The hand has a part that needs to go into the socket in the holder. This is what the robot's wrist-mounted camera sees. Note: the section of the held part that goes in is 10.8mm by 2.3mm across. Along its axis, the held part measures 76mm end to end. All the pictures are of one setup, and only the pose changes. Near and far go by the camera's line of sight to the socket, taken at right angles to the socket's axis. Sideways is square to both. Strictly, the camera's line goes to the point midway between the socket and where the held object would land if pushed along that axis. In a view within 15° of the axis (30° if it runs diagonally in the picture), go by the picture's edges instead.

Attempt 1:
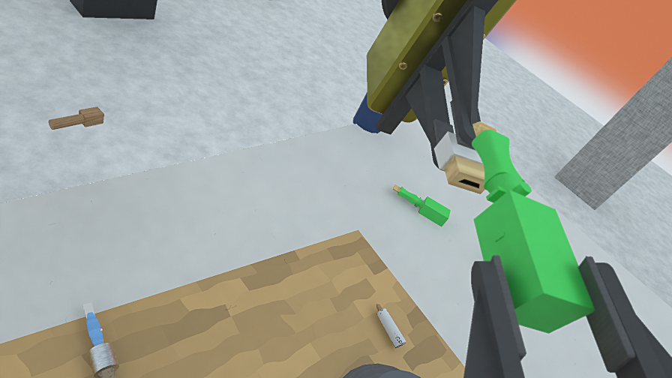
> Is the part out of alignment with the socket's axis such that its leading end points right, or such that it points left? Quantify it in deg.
right, 2.2°
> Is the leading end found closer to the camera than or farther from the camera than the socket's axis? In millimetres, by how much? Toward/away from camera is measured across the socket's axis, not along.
closer, 28.5 mm
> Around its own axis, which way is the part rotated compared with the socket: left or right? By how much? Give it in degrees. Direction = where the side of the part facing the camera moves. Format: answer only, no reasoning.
right, 3.6°
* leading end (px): (485,127)

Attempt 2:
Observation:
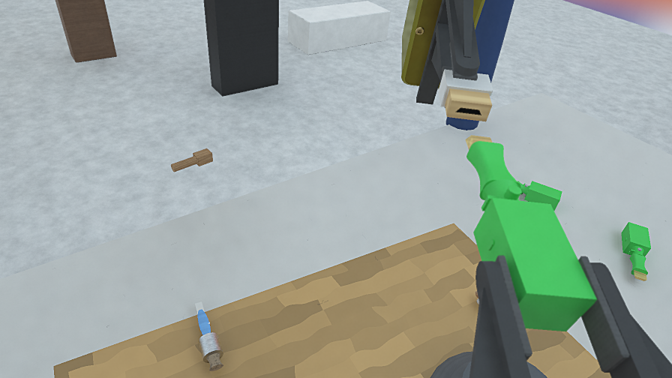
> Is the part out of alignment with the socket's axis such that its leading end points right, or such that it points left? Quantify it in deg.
left, 4.9°
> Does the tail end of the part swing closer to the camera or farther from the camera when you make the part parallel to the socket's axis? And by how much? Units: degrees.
closer, 2.1°
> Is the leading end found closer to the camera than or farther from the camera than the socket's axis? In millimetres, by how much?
closer, 1.0 mm
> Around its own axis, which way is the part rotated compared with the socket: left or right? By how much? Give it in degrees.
right, 3.5°
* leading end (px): (479,138)

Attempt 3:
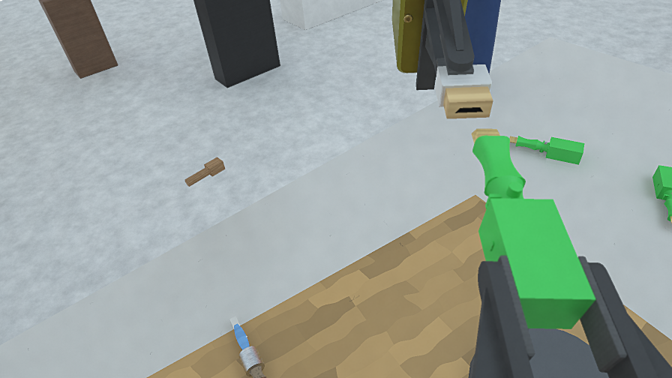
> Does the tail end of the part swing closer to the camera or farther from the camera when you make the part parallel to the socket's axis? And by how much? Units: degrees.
farther, 1.0°
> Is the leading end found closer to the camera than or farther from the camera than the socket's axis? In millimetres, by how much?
farther, 1.9 mm
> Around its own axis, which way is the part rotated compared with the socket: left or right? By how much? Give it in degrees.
right, 3.5°
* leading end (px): (486,130)

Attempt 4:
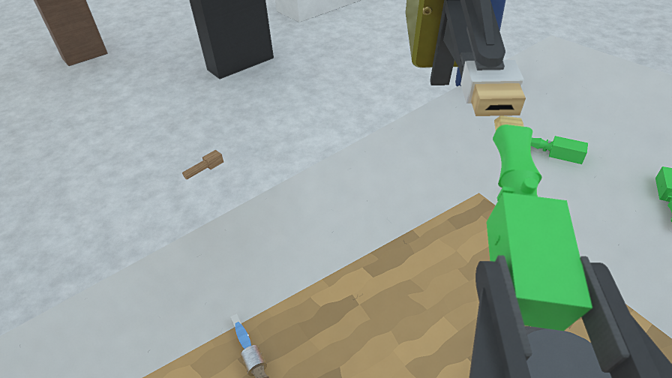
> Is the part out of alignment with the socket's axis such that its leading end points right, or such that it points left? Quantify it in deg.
right, 7.6°
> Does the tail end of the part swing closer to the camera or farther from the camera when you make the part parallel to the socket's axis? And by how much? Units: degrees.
0.0°
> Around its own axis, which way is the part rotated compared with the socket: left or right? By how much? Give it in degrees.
right, 4.6°
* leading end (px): (509,119)

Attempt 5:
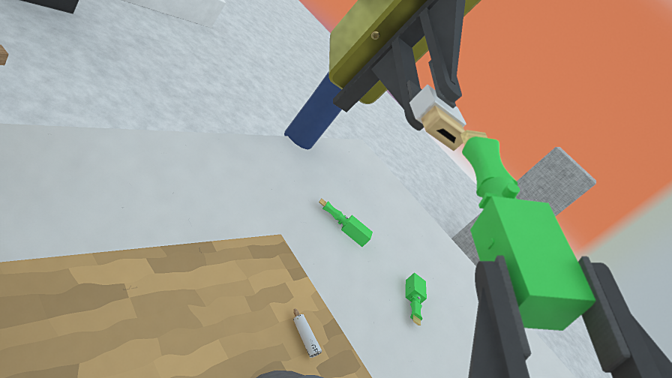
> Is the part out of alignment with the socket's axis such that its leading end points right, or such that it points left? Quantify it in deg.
right, 3.9°
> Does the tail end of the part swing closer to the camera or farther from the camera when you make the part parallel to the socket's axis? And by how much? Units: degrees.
closer, 2.0°
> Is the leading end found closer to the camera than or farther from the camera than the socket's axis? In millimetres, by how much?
closer, 3.3 mm
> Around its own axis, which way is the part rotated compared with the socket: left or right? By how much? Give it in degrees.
left, 27.1°
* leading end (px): (474,133)

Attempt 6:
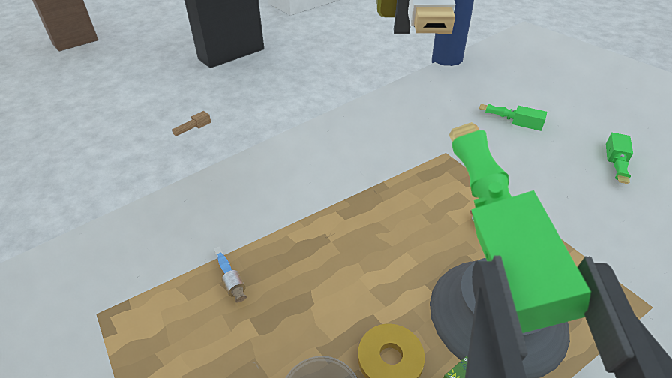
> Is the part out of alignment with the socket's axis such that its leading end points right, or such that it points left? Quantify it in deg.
left, 7.1°
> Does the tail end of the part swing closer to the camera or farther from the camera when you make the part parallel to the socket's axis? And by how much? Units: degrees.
closer, 3.1°
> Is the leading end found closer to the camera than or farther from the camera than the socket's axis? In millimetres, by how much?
farther, 5.1 mm
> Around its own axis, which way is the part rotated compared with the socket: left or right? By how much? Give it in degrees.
left, 20.0°
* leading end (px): (462,127)

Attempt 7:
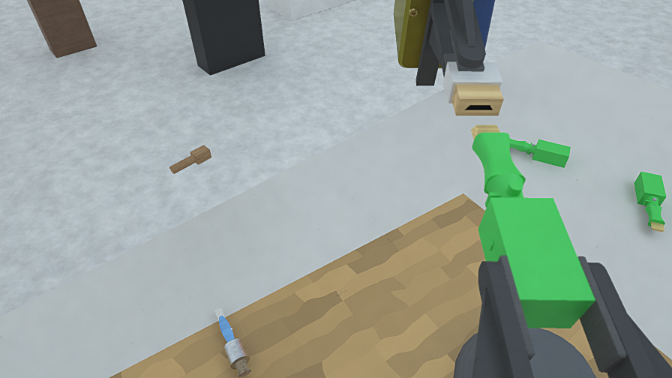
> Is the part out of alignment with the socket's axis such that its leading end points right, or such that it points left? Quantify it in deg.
0.0°
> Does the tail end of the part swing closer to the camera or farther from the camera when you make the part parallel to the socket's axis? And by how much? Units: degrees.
0.0°
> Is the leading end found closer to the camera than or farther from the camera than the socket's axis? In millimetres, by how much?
0.0 mm
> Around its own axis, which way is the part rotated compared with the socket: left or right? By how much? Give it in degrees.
0.0°
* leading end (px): (485,127)

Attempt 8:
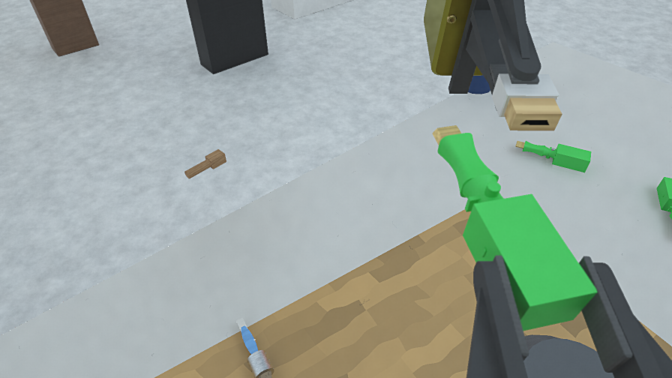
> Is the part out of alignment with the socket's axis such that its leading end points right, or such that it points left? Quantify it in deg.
left, 11.5°
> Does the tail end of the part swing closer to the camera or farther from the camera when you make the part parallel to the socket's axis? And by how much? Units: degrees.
closer, 6.0°
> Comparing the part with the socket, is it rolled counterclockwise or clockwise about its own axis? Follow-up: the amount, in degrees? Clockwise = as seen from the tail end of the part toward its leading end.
counterclockwise, 0.1°
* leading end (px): (446,128)
